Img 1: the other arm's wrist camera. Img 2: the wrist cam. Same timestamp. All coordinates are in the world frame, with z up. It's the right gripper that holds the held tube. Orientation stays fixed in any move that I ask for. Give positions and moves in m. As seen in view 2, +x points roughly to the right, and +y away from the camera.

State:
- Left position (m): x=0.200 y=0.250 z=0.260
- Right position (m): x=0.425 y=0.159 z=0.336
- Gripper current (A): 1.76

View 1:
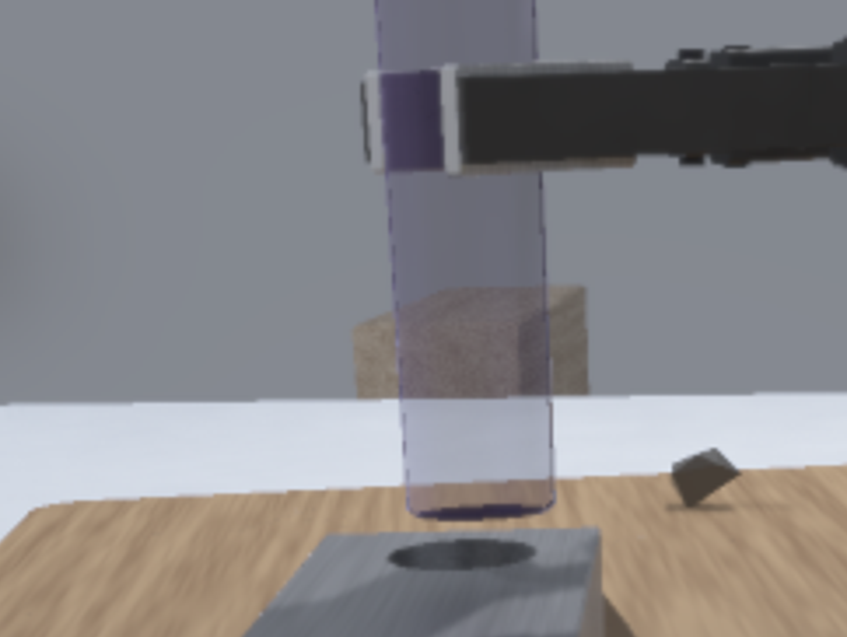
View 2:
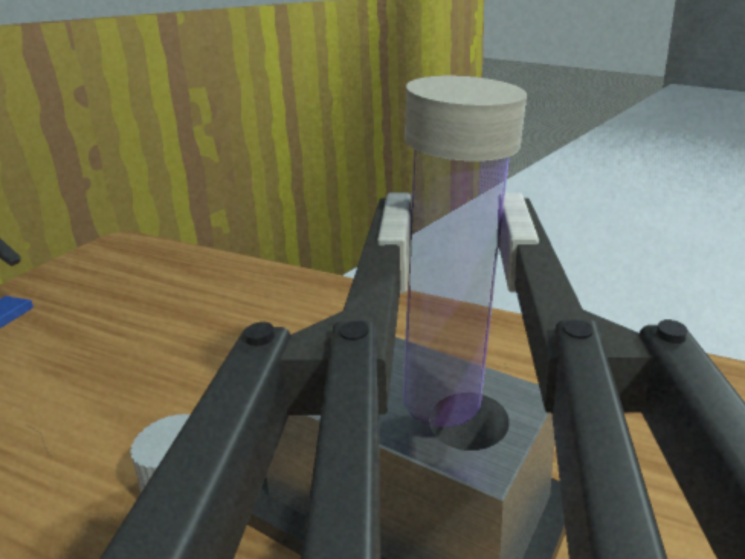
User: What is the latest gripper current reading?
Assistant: 1.76 A
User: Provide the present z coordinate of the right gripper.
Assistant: 0.336
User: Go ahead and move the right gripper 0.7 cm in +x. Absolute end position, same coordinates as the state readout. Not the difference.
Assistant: x=0.432 y=0.159 z=0.336
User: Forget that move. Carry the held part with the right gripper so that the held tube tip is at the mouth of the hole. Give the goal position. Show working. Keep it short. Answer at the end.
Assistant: Now at x=0.425 y=0.159 z=0.336
Move by x=0.008 y=0.000 z=-0.008
x: 0.425 + 0.008 = 0.433
y: 0.159 + 0.000 = 0.159
z: 0.336 - 0.008 = 0.328
=> x=0.433 y=0.159 z=0.328
